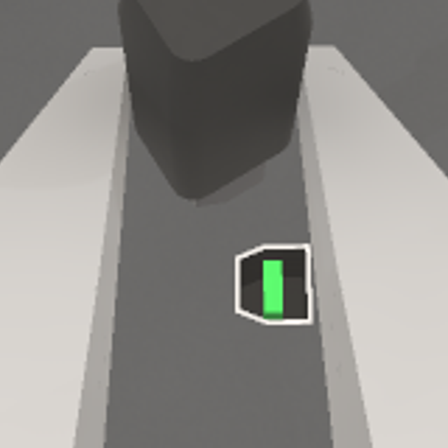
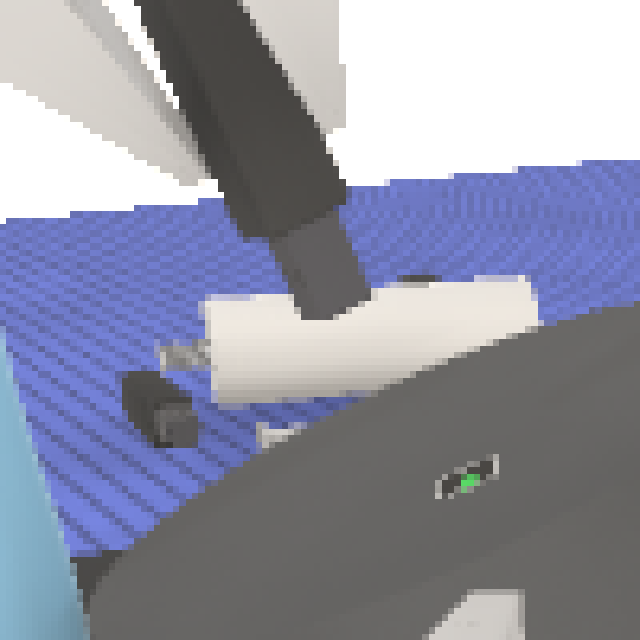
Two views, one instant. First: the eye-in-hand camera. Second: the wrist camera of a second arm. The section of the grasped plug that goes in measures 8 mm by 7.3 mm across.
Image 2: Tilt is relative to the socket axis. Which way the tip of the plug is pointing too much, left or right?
It points too much to the left.

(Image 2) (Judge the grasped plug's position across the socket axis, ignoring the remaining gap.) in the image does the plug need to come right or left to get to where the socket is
right

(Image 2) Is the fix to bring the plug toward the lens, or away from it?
Toward the lens, 6 mm.

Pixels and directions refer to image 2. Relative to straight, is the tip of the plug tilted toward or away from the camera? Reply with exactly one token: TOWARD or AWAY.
AWAY

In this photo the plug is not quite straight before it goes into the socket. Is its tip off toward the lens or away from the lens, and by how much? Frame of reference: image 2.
Away from the lens, 4°

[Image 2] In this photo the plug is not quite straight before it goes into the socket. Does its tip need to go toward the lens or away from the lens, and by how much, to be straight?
Toward the lens, 4°
